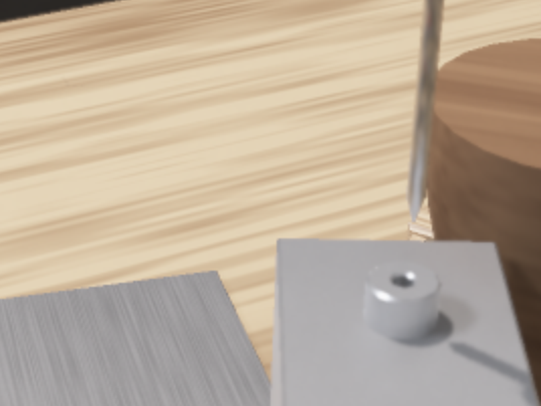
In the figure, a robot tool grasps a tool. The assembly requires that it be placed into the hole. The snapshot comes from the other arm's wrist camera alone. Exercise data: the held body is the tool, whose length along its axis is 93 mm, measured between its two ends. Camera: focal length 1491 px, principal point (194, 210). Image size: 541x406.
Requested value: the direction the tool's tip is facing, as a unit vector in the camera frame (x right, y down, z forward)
[0.00, 0.86, 0.51]

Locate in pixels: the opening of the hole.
(403, 279)

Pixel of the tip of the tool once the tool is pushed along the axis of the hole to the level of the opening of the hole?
(407, 283)

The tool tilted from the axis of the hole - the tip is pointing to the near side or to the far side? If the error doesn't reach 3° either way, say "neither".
neither

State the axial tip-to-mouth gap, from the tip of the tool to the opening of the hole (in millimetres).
9.7 mm

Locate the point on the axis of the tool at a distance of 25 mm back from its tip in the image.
(430, 43)

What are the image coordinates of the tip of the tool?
(413, 221)

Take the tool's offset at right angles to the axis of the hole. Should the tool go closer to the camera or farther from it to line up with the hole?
Farther

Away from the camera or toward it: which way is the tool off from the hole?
toward

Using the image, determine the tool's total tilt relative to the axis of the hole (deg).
0.0°
